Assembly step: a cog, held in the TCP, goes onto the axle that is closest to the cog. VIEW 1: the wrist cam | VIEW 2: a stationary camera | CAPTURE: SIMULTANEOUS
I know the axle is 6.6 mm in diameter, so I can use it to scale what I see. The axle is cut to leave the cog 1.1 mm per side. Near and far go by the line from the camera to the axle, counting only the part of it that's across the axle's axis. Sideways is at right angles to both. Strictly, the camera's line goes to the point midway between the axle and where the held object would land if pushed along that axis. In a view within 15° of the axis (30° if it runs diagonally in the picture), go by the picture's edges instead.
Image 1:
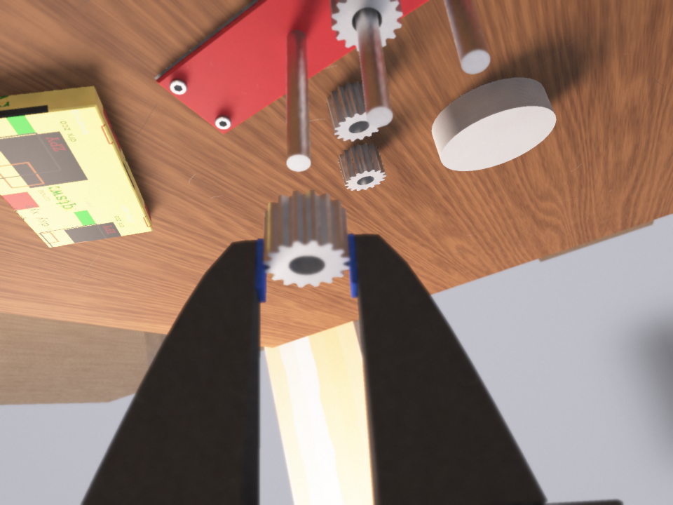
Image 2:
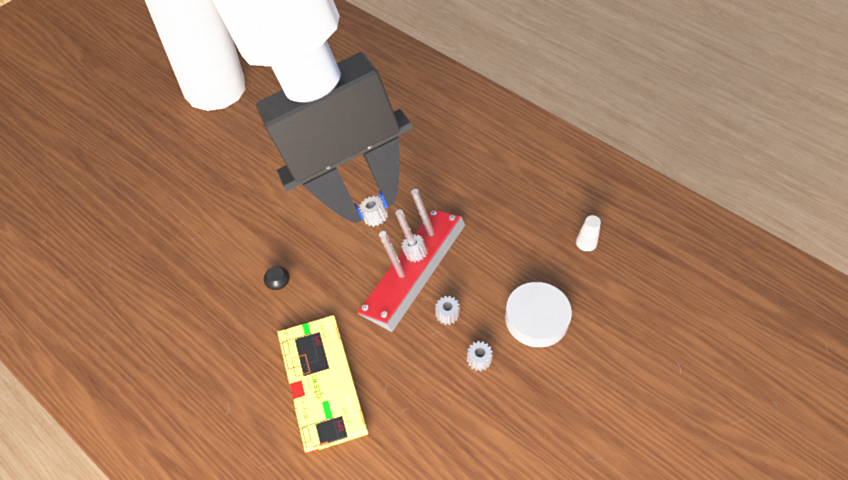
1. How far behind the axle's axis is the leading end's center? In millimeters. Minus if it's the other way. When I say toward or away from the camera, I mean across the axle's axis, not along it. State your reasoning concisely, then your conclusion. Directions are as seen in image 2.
Image 2: leading end at [376, 217], axle at [382, 233]
Image 1: leading end at [305, 215], axle at [298, 163]
Let g be the gap along the axis, d the offset away from image 2's camera, and s the offset to the right in image 2
s ≈ 1.5 mm
In image 2 it looks 14.7 mm out along the axis: 0.74 g + 0.67 d = 14.7
In image 1 it looks 13.2 mm out along the axis: 0.73 g - 0.68 d - 0.01 s = 13.2
Solving: g = 19.0 mm, d = 1.0 mm
Final answer: 1.0

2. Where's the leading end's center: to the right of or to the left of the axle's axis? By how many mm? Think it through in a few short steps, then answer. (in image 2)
Leading end at [376, 217], axle at [382, 233]
Gap along the axis ≈ 19.0 mm
Pushed straight on, it lands at [383, 232]
Its miss has a component of 1.8 px to the right
Scale that way ≈ 1.18 px/mm
Offset = 1.8 / 1.18 = 1.5 mm
Final answer: 1.5 mm right

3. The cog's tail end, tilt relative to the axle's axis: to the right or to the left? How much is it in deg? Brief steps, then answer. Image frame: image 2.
Leading end at [376, 217]
10 mm back along its center line: [372, 208]
If it were straight, that would be at [372, 208]
The difference has a component of 0.0 px to the right
At about 1.22 px/mm, that's 0.0 / 1.22 = 0.0 mm
Its tail end leans asin(0.0 / 10) = 0° that way
Final answer: 0°

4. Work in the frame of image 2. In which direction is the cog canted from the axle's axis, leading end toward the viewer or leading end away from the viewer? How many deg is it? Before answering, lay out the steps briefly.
Leading end at [376, 217]
10 mm back along its center line: [372, 208]
If it were straight, that would be at [372, 208]
The difference has a component of 0.1 px toward the viewer
At about 0.78 px/mm, that's 0.1 / 0.78 = 0.1 mm
Its tail end leans asin(0.1 / 10) = 1° that way, so its leading end points away from the viewer
Final answer: 1° away
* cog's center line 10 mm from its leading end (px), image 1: [306, 248]
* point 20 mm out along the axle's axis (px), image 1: [299, 221]
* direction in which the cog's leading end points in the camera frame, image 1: [-0.05, -0.83, 0.55]
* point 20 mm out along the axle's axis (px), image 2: [374, 217]
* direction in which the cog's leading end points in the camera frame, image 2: [0.27, 0.65, 0.71]
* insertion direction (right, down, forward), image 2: [0.28, 0.66, 0.70]
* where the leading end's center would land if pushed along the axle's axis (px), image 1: [304, 160]
